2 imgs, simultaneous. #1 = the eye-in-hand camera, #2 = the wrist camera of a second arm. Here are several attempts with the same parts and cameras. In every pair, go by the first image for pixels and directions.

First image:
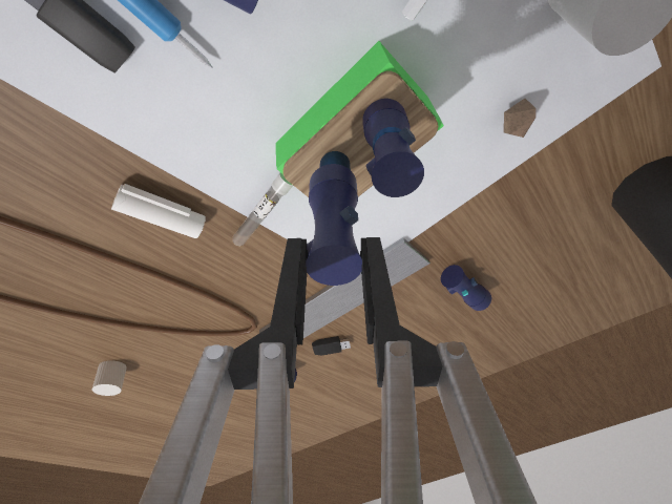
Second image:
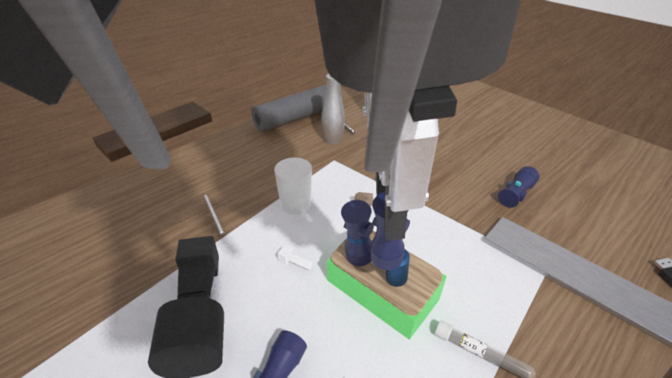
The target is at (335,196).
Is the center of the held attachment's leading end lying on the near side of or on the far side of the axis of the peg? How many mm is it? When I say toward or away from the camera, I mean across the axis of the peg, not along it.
7.3 mm to the near side

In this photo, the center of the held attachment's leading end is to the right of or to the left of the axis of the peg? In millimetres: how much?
1.0 mm left

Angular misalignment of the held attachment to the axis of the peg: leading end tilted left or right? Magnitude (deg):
0 deg

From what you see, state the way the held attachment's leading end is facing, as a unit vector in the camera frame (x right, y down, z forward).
[-0.01, -0.67, 0.74]

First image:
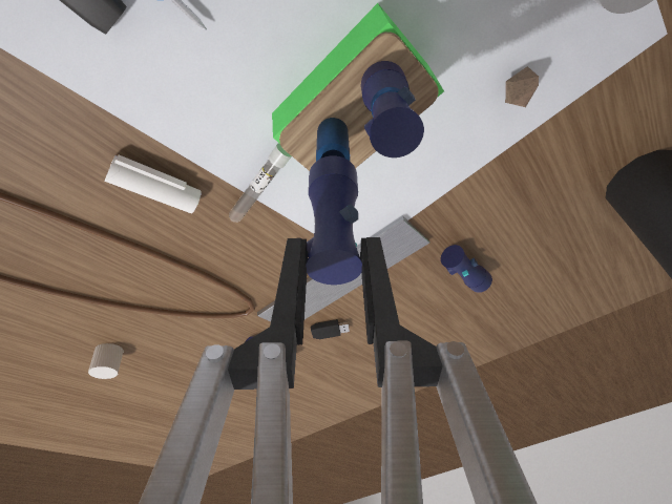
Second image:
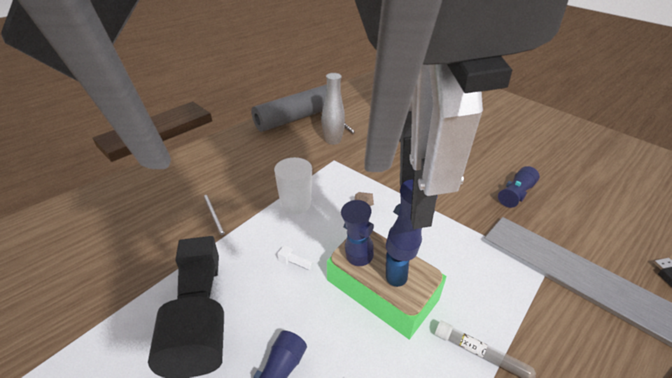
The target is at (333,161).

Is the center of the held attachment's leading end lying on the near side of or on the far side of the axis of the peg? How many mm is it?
2.3 mm to the far side

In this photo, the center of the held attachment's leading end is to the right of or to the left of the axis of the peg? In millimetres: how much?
0.1 mm left

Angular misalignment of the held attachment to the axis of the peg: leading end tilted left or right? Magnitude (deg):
0 deg

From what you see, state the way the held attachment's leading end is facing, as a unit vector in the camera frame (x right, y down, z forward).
[-0.01, -0.76, 0.66]

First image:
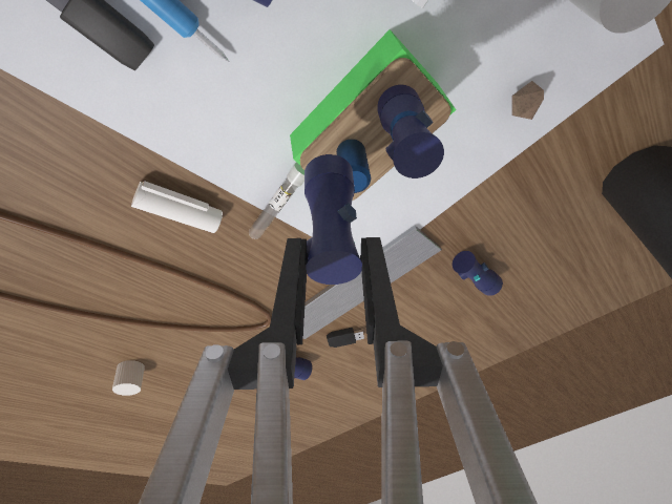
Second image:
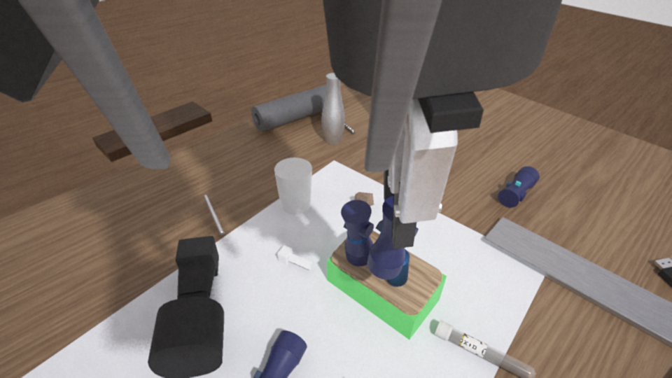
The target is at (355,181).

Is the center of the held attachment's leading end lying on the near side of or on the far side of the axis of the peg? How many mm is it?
12.0 mm to the near side

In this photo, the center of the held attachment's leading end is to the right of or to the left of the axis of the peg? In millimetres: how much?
11.5 mm left

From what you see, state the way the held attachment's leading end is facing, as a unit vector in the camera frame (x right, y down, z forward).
[-0.05, -0.77, 0.64]

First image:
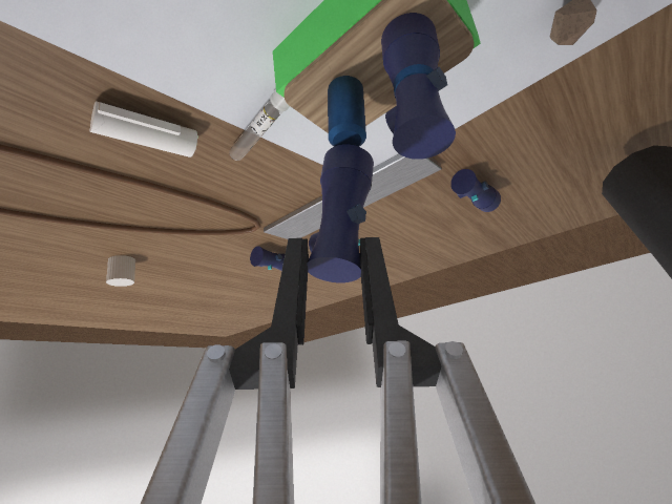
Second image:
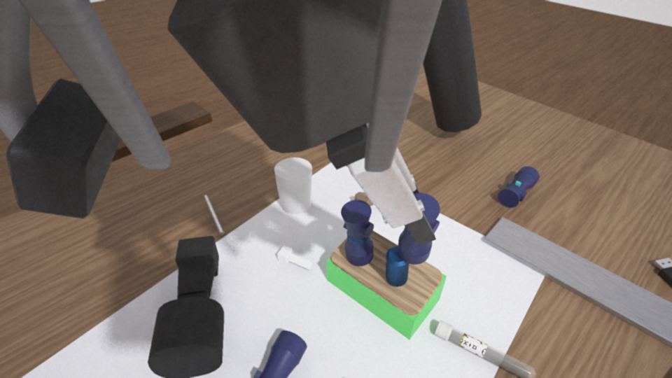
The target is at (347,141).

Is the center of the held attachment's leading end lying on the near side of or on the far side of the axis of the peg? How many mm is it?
10.7 mm to the far side

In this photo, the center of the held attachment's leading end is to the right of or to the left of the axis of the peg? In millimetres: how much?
0.3 mm right

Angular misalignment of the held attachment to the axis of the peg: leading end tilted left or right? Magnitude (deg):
8 deg right

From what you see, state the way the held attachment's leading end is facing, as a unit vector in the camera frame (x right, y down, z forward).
[0.12, -0.86, 0.49]

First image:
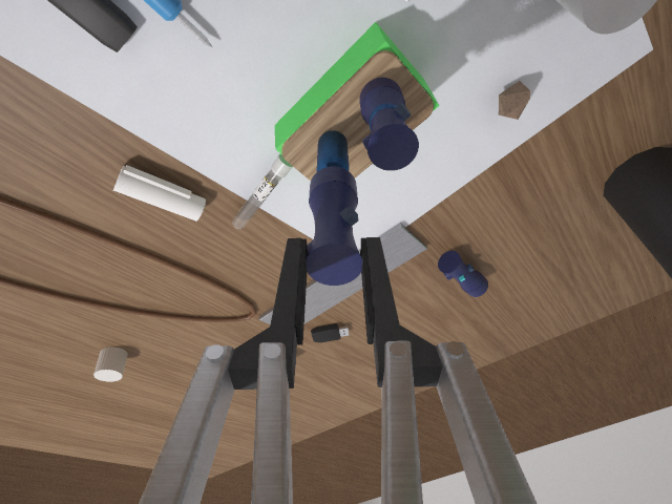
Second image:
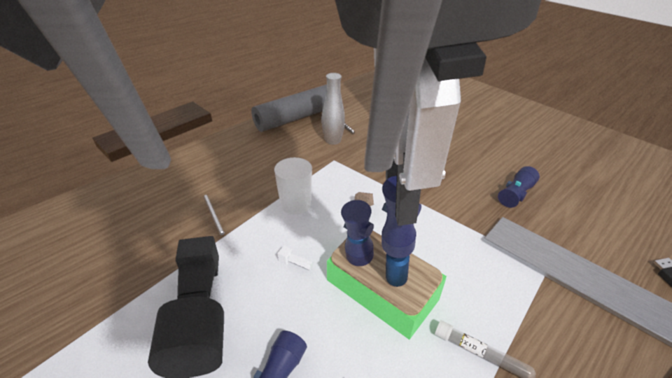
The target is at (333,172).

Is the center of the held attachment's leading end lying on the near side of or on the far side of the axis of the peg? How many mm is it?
0.0 mm

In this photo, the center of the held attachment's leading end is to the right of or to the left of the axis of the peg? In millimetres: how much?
0.0 mm

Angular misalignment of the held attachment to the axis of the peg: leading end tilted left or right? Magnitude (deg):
0 deg

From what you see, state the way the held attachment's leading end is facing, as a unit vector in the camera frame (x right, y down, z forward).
[-0.01, -0.65, 0.76]
